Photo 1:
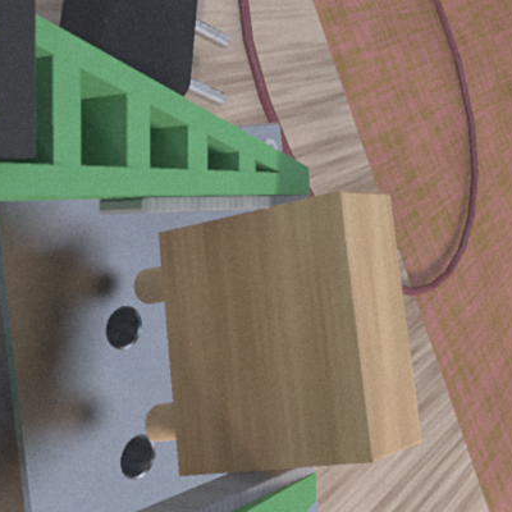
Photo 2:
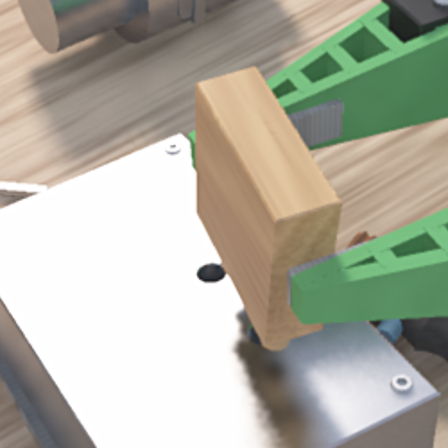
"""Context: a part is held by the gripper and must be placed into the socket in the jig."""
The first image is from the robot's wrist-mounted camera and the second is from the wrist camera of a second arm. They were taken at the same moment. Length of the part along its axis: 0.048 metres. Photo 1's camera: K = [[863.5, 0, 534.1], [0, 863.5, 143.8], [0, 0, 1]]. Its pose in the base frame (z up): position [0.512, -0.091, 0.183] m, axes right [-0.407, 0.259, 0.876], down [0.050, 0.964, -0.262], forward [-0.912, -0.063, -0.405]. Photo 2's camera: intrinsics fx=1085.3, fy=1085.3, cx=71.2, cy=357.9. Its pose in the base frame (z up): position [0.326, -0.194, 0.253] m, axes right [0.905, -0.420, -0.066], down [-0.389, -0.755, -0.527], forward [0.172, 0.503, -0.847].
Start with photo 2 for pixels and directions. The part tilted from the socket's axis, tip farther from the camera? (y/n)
Yes
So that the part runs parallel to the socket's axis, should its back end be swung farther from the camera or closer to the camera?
Farther
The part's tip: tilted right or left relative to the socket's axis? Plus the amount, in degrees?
4° left
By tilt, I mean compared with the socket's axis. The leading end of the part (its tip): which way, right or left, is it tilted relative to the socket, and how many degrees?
Left, 4°
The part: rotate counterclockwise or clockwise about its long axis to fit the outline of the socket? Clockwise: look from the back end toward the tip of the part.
Counterclockwise
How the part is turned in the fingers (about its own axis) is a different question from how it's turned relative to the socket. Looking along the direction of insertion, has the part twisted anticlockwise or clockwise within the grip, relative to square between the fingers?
clockwise
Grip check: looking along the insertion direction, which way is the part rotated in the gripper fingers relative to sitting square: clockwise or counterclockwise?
Clockwise
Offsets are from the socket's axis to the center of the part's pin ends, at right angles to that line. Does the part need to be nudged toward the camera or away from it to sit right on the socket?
Away from it
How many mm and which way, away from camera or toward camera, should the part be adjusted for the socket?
6.0 mm away from the camera.
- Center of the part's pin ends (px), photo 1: (151, 353)
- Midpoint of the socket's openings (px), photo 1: (131, 392)
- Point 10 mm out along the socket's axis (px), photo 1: (174, 395)
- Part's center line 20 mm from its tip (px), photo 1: (241, 340)
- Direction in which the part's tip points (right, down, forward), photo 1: [-0.89, 0.21, 0.40]
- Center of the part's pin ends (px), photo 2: (254, 300)
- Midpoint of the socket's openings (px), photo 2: (237, 301)
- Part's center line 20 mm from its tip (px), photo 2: (258, 239)
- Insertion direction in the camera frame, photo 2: [0.15, 0.67, 0.73]
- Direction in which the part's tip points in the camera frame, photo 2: [0.10, 0.57, 0.82]
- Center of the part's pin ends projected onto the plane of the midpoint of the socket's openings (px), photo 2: (254, 320)
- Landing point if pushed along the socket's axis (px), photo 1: (125, 352)
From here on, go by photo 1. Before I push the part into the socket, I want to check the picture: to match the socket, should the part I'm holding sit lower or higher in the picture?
lower
